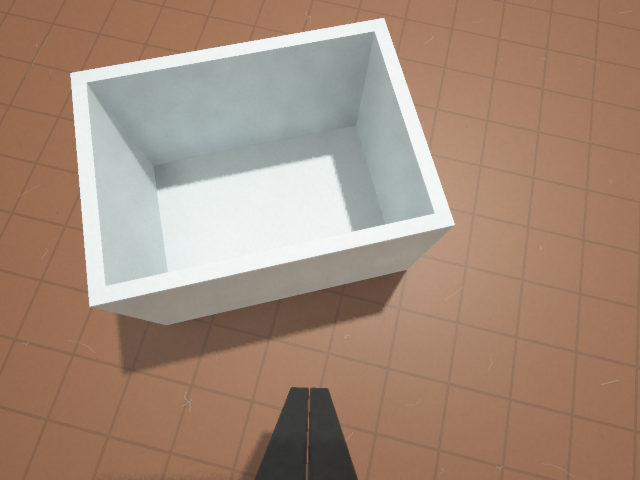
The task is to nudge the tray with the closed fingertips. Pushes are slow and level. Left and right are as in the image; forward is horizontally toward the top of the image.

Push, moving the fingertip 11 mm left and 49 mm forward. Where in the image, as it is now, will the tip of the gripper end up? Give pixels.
[267, 203]

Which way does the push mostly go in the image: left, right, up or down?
up

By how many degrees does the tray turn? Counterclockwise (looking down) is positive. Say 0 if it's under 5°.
0
